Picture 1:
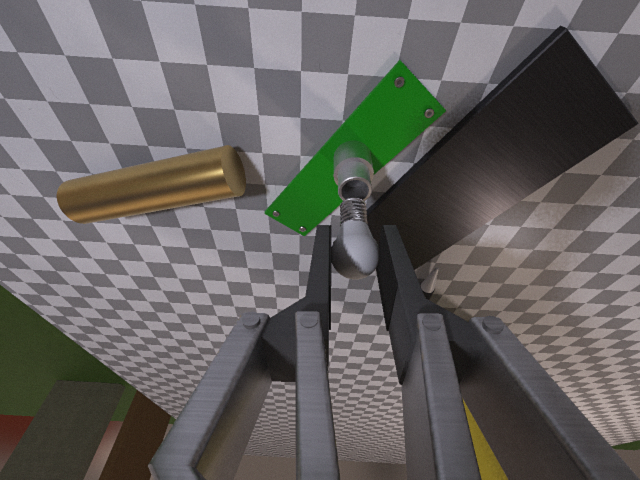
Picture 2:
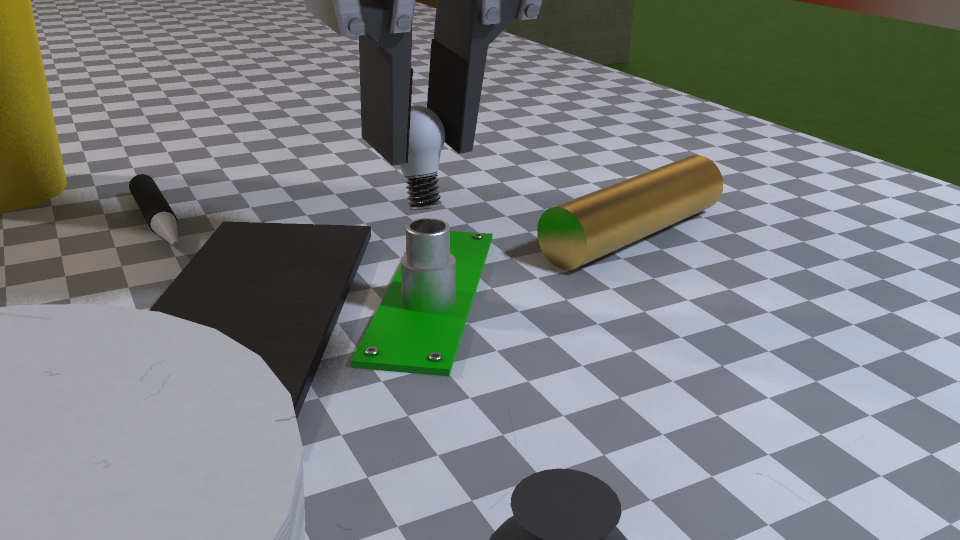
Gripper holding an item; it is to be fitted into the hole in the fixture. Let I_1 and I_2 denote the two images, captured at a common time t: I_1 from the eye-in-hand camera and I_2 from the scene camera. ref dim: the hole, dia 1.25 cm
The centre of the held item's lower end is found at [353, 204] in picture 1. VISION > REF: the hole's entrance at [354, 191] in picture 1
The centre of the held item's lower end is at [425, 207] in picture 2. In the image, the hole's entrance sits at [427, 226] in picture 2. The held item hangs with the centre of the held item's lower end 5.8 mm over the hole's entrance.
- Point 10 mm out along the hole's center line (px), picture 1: [356, 205]
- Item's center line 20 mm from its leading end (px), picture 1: [354, 244]
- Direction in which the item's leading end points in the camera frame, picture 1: [0.03, -0.88, 0.47]
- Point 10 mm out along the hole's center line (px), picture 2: [427, 199]
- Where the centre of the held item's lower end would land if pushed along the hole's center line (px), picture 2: [425, 222]
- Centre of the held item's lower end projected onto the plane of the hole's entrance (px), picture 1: [352, 196]

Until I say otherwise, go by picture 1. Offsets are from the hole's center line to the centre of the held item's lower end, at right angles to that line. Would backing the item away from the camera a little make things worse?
Yes

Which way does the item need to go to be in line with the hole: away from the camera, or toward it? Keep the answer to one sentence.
It needs to go toward the camera.

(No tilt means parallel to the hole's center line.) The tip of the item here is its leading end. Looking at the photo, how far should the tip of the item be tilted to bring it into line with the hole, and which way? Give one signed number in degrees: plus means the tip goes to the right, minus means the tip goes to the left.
-1.7°

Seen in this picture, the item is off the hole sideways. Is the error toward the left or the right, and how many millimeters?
Toward the left, 1.4 mm

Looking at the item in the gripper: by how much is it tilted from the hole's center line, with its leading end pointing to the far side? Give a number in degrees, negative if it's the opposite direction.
-14.7

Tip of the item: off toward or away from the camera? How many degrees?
Toward, 14.7°

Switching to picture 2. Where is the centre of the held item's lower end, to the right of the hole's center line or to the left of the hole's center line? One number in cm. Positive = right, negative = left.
-0.07

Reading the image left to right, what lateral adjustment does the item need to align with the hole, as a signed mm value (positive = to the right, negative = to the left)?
+0.7 mm
